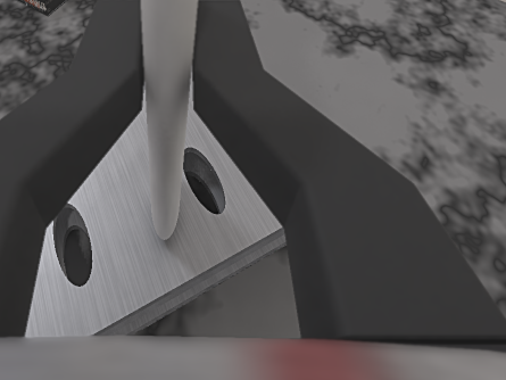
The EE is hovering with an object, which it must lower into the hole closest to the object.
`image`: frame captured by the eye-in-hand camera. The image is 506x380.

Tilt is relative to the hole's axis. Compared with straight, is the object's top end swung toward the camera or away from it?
The top end is swung toward the camera.

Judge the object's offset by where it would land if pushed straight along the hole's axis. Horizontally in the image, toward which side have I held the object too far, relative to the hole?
The left.

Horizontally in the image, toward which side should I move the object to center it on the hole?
The right.

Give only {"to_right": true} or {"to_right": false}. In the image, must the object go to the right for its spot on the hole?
{"to_right": true}

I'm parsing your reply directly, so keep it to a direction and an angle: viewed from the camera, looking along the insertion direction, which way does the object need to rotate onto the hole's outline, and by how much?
counterclockwise 25°

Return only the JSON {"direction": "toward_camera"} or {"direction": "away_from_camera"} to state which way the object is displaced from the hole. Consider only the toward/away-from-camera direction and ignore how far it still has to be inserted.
{"direction": "toward_camera"}

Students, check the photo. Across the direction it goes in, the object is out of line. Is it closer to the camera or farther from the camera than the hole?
Closer

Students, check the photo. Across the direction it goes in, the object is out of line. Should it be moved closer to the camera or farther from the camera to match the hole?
Farther

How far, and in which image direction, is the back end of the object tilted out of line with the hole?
2° to the right
